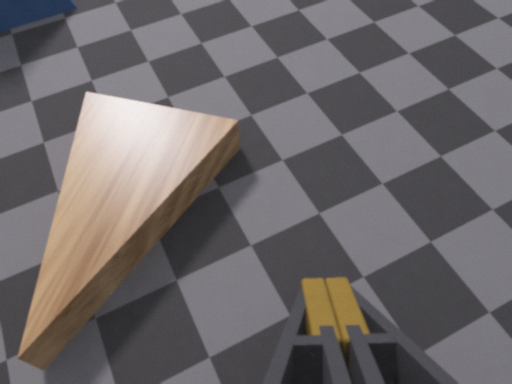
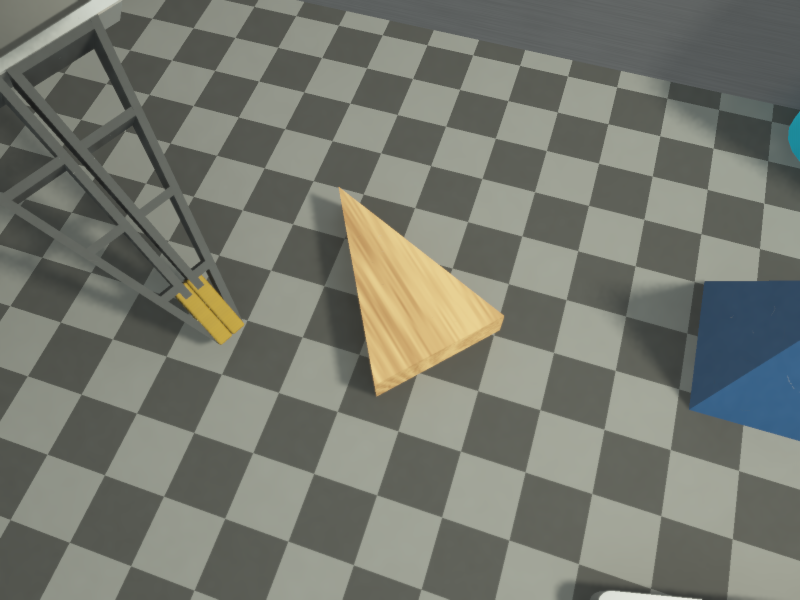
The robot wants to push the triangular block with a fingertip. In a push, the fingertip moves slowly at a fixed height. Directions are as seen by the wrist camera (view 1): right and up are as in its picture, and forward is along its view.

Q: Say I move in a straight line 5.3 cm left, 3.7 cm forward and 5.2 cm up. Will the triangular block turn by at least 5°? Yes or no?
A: Yes

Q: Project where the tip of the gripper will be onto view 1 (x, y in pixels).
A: (158, 124)

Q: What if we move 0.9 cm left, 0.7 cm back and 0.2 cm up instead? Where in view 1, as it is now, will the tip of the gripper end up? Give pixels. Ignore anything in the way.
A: (295, 294)
